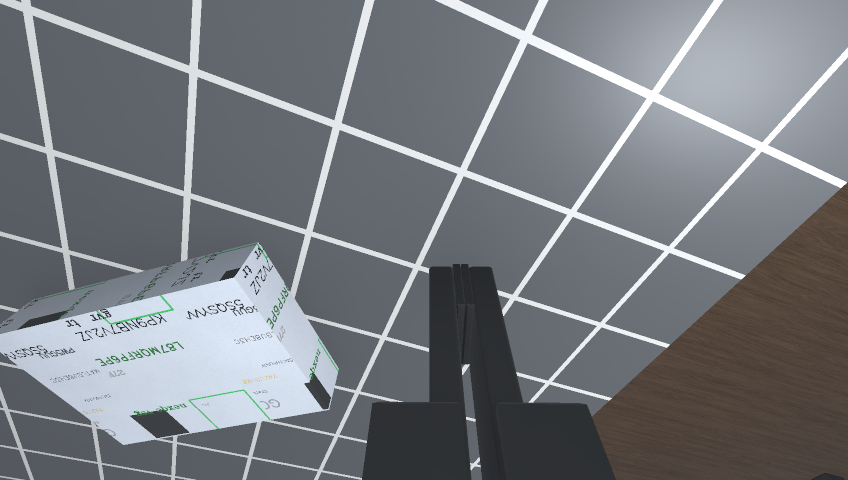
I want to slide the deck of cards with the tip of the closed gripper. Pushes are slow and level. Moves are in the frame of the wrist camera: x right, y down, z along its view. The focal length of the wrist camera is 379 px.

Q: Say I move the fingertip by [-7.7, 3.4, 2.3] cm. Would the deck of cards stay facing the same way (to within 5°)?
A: No

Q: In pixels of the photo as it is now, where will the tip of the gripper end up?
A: [250, 375]

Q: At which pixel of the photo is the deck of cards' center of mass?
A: [182, 355]

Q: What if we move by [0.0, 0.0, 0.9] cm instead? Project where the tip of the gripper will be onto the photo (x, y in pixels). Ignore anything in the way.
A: [456, 289]

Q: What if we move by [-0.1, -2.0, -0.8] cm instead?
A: [456, 230]
